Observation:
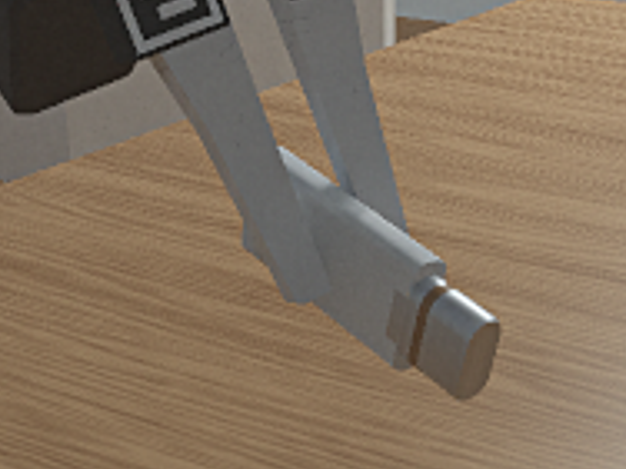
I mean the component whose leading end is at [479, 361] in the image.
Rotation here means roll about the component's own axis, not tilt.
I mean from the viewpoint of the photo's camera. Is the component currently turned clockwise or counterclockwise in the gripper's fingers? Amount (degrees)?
17° clockwise

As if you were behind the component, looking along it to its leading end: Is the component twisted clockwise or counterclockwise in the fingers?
Counterclockwise

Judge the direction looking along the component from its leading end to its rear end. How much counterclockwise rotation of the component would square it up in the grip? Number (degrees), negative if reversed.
17

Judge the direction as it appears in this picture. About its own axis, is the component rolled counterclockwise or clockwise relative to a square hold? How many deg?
17° clockwise
